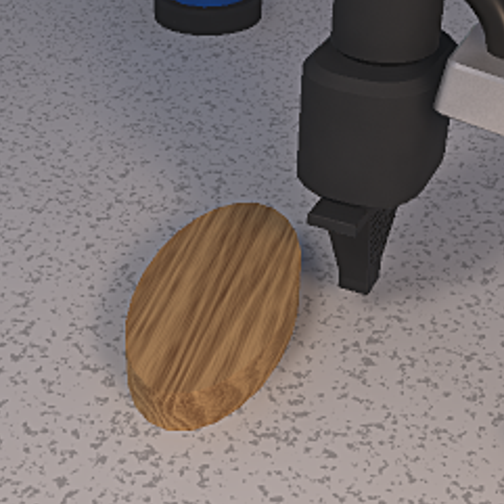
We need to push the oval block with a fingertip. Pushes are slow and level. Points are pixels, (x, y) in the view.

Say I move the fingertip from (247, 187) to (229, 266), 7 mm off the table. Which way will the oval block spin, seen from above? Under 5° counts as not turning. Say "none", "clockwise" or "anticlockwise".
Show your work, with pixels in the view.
In the view, it goes mostly down.
The center of mass is at (217, 303). Projected to the push's height, it's at (217, 311).
The push's line passes through the center of mass.
Pushing down, through the center of mass, slides it with almost no turn.
Answer: none
